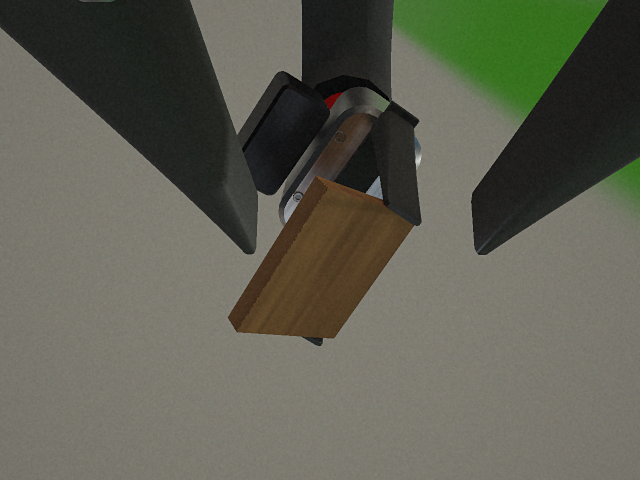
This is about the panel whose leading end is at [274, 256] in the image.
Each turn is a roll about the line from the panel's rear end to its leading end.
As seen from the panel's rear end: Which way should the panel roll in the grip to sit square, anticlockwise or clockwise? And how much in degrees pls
Anticlockwise, 4.4°
